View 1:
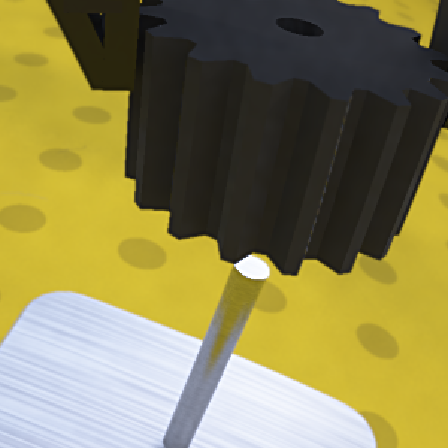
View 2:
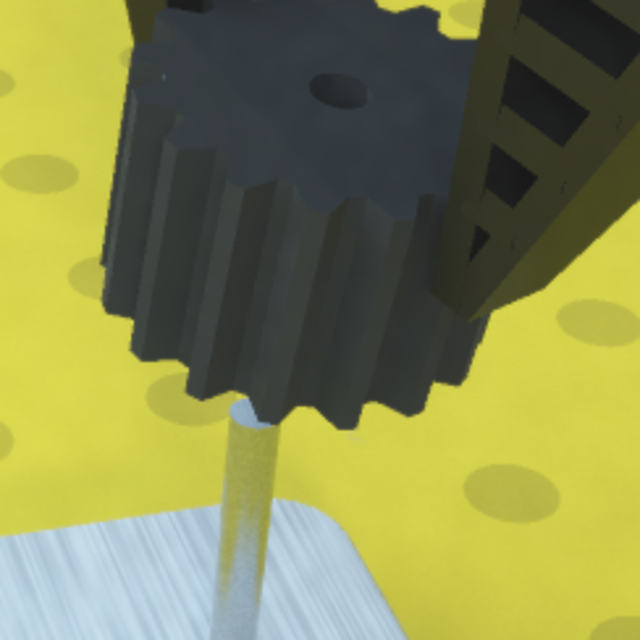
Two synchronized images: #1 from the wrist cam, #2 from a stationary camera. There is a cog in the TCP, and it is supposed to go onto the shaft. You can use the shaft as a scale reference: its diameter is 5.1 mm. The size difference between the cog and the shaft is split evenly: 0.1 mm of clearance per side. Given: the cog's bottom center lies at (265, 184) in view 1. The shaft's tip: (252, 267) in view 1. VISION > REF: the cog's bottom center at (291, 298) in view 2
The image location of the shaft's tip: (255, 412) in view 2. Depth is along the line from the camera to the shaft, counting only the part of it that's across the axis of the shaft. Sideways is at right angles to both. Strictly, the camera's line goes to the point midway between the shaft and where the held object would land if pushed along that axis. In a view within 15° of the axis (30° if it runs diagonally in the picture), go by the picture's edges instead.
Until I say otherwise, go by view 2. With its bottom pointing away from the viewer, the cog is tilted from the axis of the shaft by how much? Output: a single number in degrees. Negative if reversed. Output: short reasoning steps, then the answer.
If it were straight, the cog would be seen about 58° from end-on
It's seen about 53° from end-on
Its back end leans 58 - 53 = 5° toward the viewer, so its bottom points away from the viewer
=> +5

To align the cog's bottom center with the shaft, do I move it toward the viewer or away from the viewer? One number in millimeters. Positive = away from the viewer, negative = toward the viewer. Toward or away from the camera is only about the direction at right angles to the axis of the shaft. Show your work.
View 2: bottom at (291, 298), shaft at (255, 412)
View 1: bottom at (265, 184), shaft at (252, 267)
Let g be the gap along the axis, d the offset away from view 2's camera, and s the offset to the right in view 2
s ≈ 2.1 mm
In view 2 it looks 10.6 mm out along the axis: 0.82 g + 0.58 d = 10.6
In view 1 it looks -2.4 mm across the axis (right is positive): 0.94 d - 0.35 s = -2.4
Solving: g = 14.2 mm, d = -1.8 mm
=> +1.8

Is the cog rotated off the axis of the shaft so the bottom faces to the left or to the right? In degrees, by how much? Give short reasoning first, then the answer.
Bottom at (291, 298)
20 mm back along its center line: (334, 112)
If it were straight, that would be at (313, 98)
The difference has a component of 22.9 px to the right
At about 11.89 px/mm, that's 22.9 / 11.89 = 1.9 mm
Its back end leans asin(1.9 / 20) = 5° that way, so its bottom points to the left
=> Left, 5°
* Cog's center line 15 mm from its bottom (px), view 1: (288, 81)
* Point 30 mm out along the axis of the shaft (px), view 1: (328, 83)
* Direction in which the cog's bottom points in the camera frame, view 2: [-0.12, 0.68, 0.72]
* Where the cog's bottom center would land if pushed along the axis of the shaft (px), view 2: (277, 425)
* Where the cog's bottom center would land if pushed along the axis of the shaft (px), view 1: (233, 265)
